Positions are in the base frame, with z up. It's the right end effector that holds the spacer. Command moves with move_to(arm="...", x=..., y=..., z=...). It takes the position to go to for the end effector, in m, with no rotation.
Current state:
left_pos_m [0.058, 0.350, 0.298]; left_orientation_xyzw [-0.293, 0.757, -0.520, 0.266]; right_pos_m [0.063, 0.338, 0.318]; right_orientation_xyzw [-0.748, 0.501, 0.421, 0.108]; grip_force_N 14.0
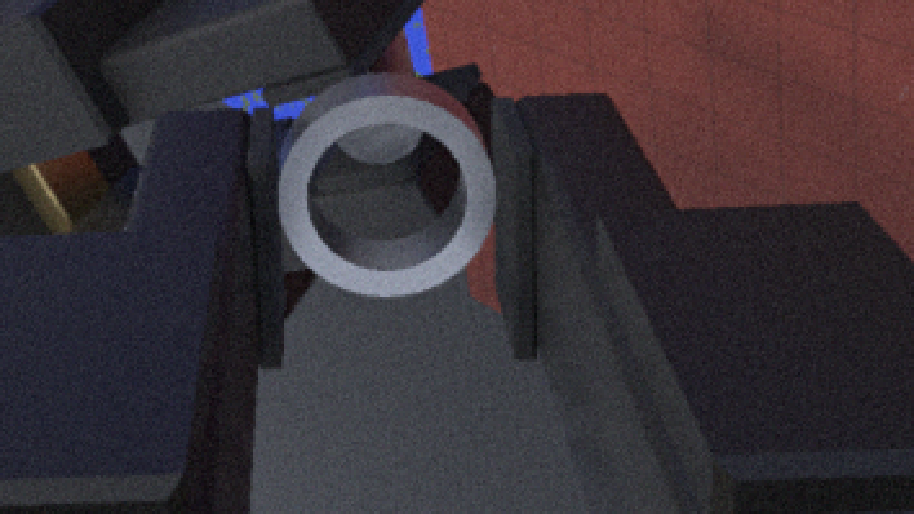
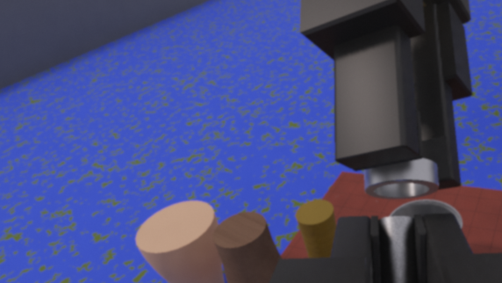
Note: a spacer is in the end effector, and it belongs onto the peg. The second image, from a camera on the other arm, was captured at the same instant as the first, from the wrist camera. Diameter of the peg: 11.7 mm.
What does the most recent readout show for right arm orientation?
[-0.748, 0.501, 0.421, 0.108]

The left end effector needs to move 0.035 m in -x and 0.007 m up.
move_to(arm="left", x=0.023, y=0.350, z=0.305)
